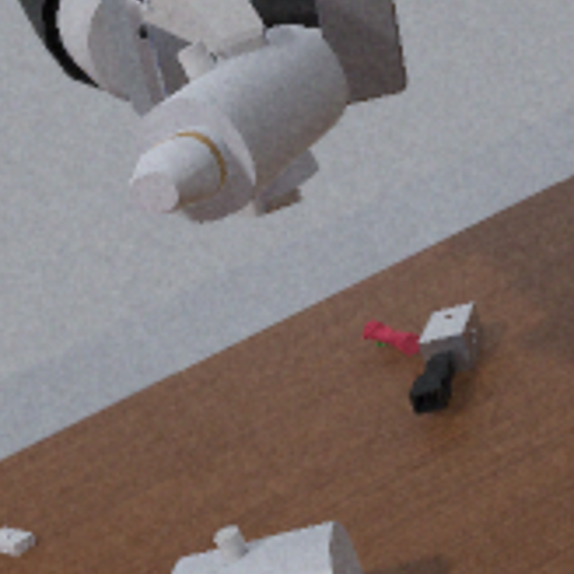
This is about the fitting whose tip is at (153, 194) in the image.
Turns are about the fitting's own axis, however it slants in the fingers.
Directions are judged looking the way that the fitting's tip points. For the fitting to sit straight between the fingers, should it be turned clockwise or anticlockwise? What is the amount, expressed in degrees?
Anticlockwise, 18.7°
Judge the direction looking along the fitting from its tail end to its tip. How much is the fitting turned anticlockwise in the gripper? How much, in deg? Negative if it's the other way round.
-18.7
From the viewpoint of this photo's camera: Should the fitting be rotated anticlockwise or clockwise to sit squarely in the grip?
Clockwise
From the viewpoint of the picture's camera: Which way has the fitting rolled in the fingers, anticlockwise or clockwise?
Anticlockwise
